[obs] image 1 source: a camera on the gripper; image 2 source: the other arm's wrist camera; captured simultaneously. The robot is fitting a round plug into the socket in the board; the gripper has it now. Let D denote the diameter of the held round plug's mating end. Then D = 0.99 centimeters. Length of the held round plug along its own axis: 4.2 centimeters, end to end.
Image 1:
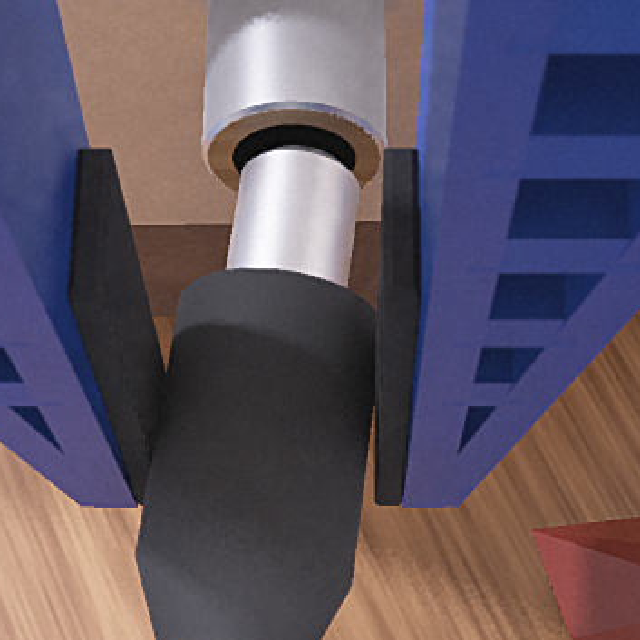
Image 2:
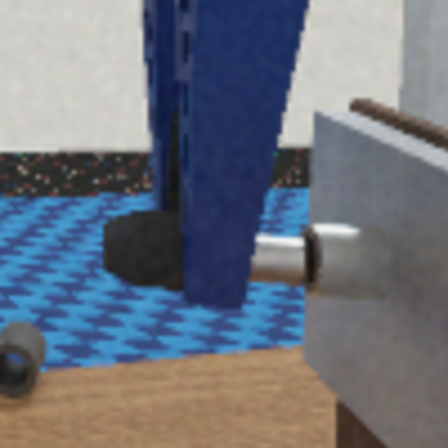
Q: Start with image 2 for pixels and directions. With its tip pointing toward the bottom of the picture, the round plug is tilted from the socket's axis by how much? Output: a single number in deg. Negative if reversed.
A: 2
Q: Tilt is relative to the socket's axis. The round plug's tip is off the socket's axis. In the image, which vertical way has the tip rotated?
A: Down
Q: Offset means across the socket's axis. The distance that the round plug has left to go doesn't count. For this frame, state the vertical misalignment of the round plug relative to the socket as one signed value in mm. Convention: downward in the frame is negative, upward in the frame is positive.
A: -1 mm
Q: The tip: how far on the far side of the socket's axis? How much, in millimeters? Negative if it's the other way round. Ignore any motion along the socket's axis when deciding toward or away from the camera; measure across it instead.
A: 0
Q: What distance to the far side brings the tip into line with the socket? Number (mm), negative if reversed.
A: 0
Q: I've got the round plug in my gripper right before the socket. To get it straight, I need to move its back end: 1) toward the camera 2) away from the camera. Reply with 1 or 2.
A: 1
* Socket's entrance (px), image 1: (294, 159)
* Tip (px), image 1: (302, 169)
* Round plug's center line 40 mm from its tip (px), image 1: (235, 630)
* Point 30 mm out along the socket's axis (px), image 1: (290, 498)
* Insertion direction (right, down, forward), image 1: [0.00, -0.94, 0.35]
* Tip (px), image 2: (306, 263)
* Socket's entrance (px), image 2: (308, 259)
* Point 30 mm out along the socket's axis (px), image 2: (167, 251)
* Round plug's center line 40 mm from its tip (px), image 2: (115, 246)
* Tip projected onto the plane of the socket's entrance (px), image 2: (309, 263)
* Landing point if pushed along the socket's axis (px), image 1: (302, 163)
